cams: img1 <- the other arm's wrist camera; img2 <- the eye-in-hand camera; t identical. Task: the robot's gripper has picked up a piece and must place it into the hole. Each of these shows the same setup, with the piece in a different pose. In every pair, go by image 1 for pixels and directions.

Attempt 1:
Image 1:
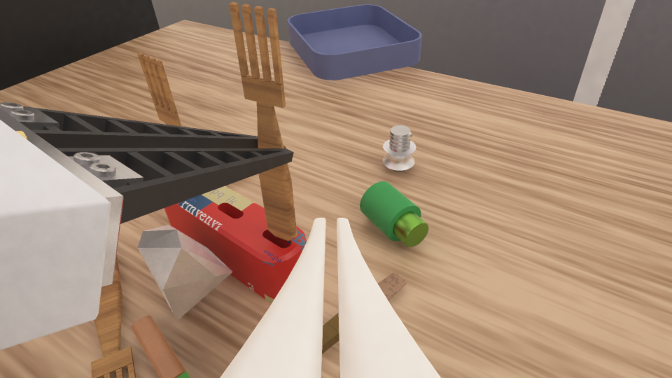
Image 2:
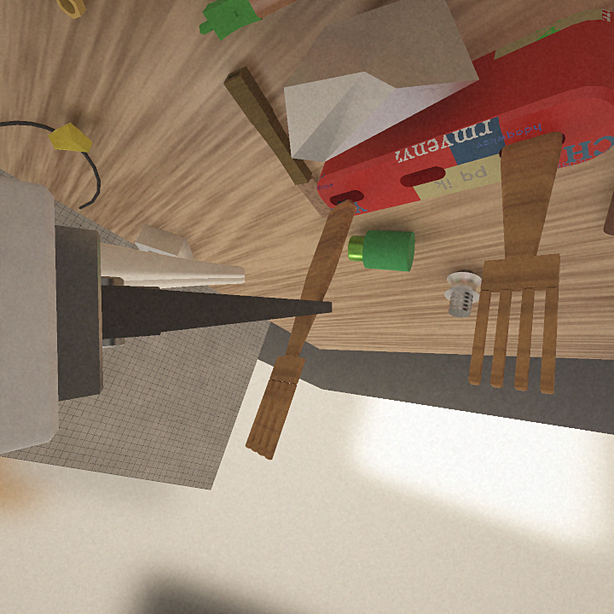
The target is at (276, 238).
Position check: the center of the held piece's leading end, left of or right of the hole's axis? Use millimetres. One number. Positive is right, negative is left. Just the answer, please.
+3.3
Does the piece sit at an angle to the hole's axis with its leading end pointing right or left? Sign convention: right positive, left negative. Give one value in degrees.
-1
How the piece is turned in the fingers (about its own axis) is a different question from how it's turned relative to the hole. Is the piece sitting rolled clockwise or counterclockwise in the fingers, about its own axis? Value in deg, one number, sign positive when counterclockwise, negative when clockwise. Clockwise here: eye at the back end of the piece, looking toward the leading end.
+13
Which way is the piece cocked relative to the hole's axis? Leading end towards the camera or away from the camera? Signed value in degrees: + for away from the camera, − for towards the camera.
+2
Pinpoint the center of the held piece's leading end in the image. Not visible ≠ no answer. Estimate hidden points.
(282, 236)
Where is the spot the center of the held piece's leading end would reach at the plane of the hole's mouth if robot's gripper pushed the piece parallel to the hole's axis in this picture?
(283, 237)
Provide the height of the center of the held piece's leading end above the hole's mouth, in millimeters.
0.9

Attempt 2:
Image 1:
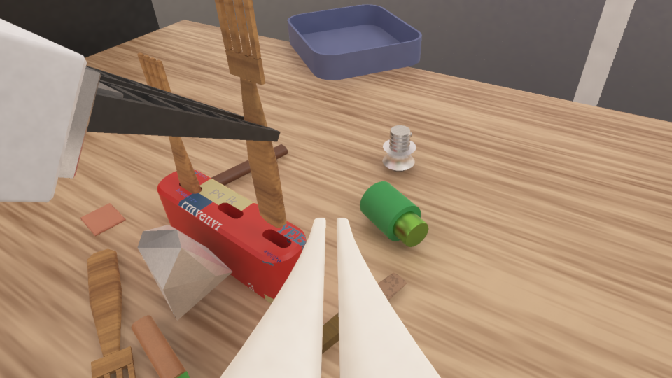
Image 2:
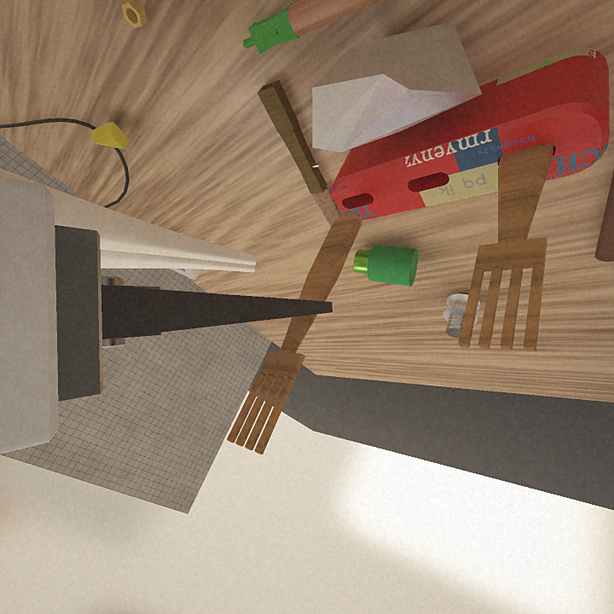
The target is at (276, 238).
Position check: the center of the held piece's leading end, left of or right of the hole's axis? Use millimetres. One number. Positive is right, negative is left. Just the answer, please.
+0.1
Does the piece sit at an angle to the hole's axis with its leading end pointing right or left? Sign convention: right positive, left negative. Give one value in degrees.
0
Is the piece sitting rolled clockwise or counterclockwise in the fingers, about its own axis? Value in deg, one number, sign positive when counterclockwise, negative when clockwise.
0
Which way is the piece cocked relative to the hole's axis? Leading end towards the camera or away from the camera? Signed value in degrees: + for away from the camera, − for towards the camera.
0
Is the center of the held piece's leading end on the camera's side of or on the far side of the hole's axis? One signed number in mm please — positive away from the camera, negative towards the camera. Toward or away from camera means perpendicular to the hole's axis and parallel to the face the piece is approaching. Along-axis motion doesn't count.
-0.1
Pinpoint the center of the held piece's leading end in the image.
(274, 223)
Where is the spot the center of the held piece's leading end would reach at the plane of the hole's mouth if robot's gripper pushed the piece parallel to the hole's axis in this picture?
(276, 238)
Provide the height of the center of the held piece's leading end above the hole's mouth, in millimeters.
11.0

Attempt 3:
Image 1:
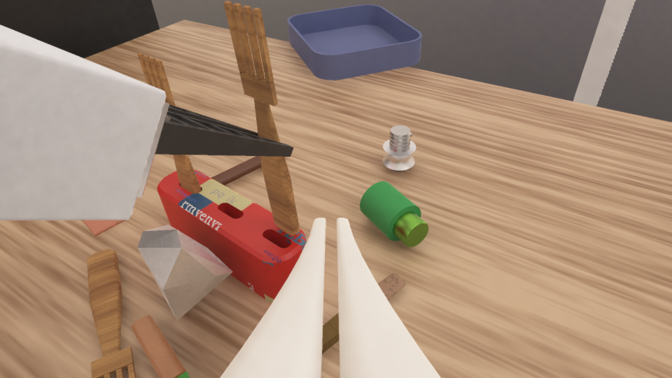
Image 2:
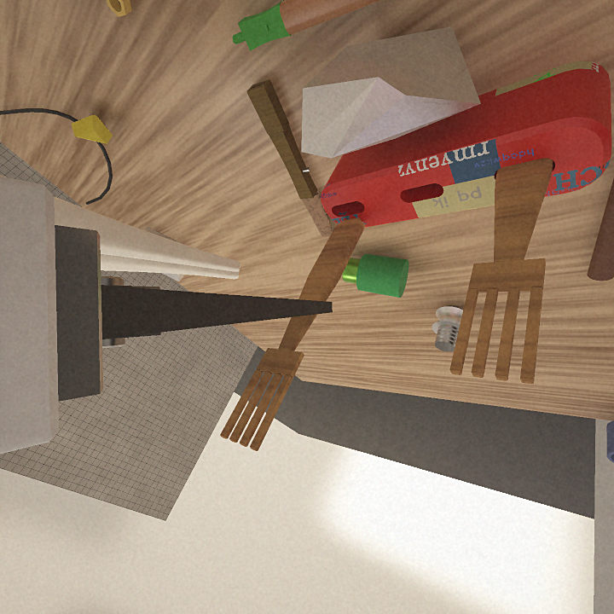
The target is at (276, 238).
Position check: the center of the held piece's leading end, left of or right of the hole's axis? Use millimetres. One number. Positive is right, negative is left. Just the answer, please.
+6.4
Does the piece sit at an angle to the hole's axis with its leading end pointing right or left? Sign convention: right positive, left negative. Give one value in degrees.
+2
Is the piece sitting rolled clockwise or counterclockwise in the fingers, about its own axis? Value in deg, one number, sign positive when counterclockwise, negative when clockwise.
-3
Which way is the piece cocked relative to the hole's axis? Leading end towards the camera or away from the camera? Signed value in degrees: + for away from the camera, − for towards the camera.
+1
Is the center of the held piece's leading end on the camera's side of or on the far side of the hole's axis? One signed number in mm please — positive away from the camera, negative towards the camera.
+4.0
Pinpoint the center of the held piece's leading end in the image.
(287, 230)
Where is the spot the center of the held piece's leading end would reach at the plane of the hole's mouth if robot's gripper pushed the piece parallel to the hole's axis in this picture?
(287, 231)
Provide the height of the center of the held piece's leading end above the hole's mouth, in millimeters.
0.2

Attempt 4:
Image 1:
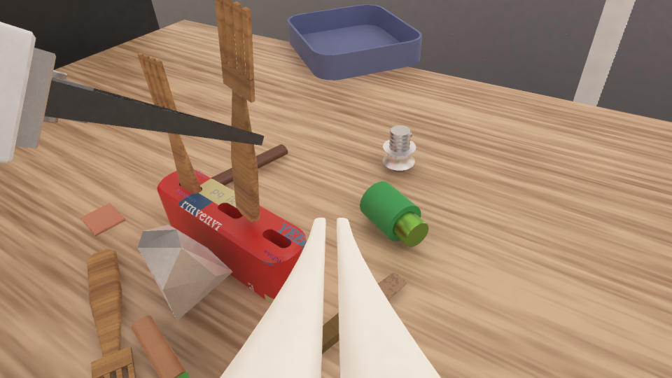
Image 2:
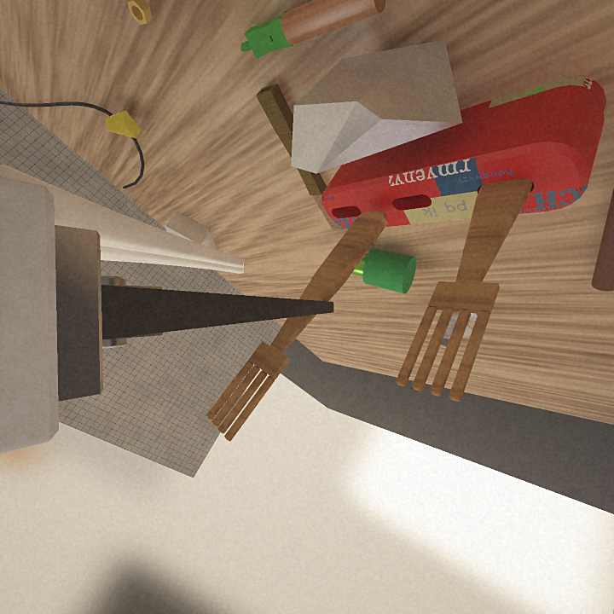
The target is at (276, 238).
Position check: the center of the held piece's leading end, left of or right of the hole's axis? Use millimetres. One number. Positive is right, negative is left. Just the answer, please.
-12.3
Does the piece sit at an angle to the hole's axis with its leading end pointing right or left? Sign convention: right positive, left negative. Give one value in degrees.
-6
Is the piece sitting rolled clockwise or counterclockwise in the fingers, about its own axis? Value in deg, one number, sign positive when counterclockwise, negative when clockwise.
-4
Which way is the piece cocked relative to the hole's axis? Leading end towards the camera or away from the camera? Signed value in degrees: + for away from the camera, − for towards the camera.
+8
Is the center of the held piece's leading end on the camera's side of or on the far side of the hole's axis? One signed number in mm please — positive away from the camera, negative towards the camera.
+17.3
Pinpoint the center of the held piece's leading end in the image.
(248, 216)
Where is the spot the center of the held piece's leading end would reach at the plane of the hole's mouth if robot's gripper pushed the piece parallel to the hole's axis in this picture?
(249, 221)
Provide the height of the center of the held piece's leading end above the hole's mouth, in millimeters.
4.1

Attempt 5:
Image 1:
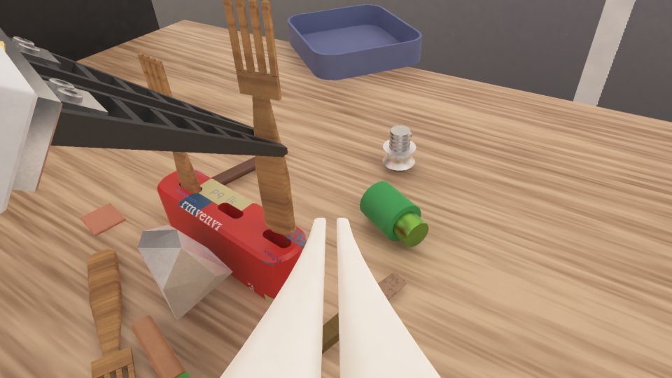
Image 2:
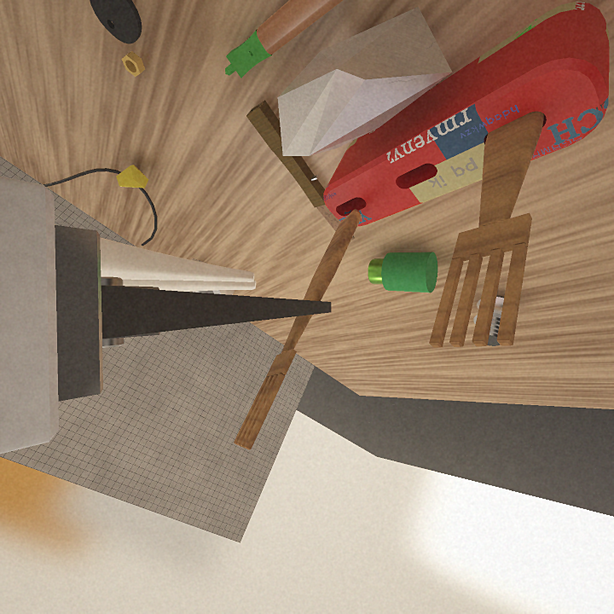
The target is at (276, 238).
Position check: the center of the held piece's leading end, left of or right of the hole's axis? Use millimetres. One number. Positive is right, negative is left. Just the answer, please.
+2.9
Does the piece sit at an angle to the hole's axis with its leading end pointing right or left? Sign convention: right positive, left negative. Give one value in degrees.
-1
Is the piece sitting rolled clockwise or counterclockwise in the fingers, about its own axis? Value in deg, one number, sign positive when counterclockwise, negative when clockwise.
+27
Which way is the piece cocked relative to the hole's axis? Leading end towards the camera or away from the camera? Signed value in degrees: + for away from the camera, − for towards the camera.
+1
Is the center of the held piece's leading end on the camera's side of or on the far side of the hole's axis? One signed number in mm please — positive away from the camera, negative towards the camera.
+1.8
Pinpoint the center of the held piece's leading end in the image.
(281, 231)
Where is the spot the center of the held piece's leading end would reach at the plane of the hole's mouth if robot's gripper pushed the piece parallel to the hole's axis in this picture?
(281, 235)
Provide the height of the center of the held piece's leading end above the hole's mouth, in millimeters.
2.4
